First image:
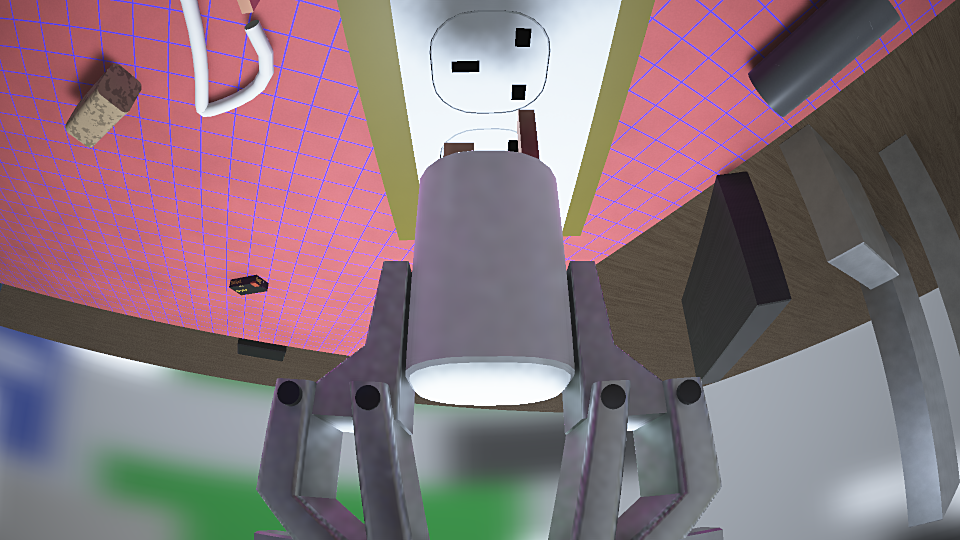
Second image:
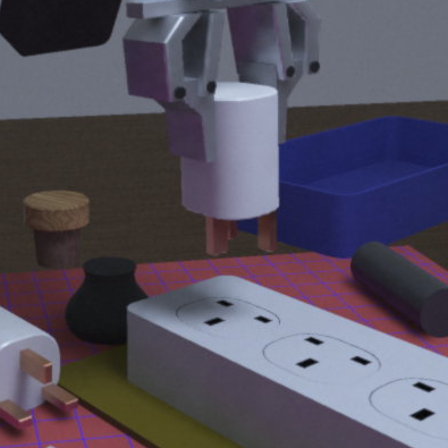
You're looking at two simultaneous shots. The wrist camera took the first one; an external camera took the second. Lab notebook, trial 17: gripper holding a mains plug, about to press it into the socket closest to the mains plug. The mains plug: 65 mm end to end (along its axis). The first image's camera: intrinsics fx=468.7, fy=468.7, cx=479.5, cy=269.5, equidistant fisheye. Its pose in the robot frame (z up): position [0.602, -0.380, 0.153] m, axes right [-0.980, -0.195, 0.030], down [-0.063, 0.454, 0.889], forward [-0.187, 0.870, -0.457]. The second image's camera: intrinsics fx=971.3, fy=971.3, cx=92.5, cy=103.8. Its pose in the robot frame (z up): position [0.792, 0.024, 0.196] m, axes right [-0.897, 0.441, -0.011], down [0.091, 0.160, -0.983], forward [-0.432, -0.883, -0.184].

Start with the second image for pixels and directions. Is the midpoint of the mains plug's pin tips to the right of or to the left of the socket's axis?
right

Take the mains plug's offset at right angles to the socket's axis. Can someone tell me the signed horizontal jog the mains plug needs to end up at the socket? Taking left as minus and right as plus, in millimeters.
-1.0 mm

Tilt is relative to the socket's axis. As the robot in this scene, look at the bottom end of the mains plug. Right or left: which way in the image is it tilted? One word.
right

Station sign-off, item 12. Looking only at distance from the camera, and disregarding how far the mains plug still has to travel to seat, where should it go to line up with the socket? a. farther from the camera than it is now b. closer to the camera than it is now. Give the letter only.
a
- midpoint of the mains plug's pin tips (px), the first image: (487, 146)
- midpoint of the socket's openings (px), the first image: (490, 66)
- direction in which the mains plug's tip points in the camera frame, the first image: [0.00, -0.88, 0.47]
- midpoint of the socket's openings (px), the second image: (227, 316)
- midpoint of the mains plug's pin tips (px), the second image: (230, 248)
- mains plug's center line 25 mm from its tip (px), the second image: (229, 188)
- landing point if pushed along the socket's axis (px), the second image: (229, 320)
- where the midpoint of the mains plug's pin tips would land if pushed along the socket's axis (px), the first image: (483, 74)

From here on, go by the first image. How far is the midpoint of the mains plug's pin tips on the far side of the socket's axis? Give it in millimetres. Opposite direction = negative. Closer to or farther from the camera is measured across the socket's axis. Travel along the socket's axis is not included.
3.3

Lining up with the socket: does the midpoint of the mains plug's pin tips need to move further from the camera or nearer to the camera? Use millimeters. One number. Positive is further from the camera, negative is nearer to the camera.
-3.3

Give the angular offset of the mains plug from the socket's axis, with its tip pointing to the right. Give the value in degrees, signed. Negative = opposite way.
1.7
